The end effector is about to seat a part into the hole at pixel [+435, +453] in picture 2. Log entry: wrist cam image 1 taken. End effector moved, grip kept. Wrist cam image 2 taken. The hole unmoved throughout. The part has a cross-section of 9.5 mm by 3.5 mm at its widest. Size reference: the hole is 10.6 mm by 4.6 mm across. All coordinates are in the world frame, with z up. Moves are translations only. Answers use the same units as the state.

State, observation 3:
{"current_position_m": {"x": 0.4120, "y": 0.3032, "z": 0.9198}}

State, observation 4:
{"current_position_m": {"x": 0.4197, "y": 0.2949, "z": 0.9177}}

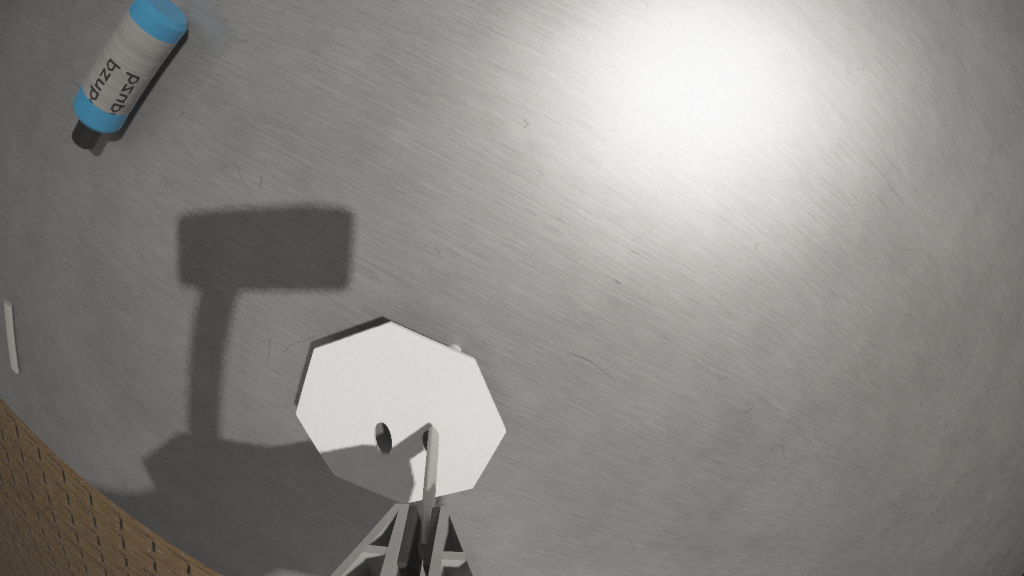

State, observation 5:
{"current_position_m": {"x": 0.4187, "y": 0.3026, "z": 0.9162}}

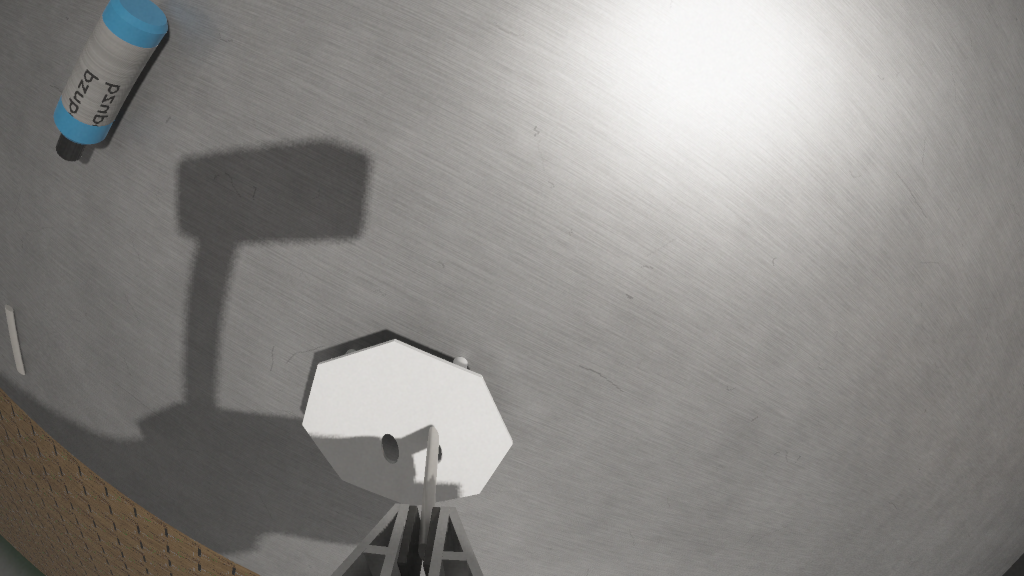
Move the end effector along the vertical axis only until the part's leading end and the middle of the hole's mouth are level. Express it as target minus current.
{"x": 0.0000, "y": 0.0000, "z": -0.0016}
